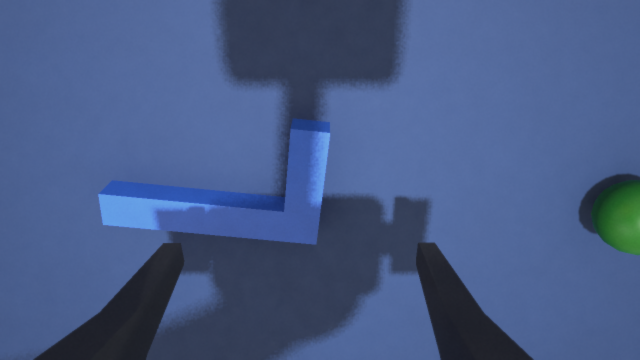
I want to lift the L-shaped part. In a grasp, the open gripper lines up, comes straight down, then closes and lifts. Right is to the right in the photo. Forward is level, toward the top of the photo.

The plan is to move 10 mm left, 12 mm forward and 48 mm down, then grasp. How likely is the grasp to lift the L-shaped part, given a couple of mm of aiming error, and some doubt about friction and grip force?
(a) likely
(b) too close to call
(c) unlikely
a

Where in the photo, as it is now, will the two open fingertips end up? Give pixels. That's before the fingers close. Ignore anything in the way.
(188, 169) and (377, 168)

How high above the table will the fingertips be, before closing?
8 mm

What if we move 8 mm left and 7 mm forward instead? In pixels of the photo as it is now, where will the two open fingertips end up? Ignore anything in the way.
(158, 235) and (396, 235)

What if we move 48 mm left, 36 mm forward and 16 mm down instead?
(52, 146) and (288, 145)

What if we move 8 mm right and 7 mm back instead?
(206, 267) and (436, 267)
